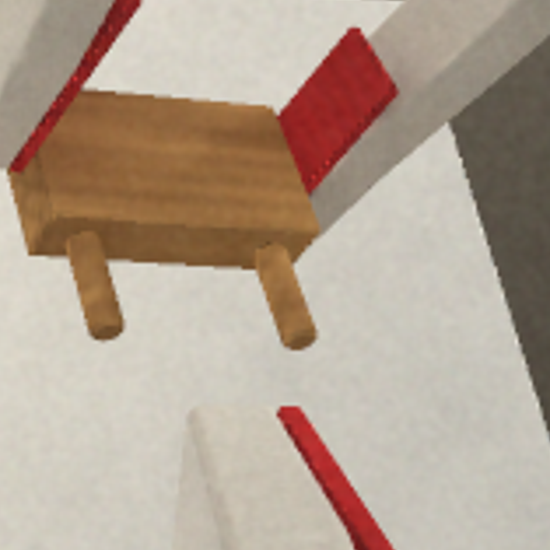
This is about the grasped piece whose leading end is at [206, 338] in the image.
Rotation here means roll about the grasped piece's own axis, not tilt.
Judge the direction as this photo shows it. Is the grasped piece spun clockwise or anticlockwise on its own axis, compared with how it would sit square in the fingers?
Anticlockwise
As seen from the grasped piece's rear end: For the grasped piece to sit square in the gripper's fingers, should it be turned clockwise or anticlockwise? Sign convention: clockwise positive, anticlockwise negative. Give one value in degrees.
-12
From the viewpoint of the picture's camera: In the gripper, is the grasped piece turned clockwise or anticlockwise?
Anticlockwise
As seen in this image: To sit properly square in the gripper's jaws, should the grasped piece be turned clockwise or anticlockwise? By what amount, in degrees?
Clockwise, 12°
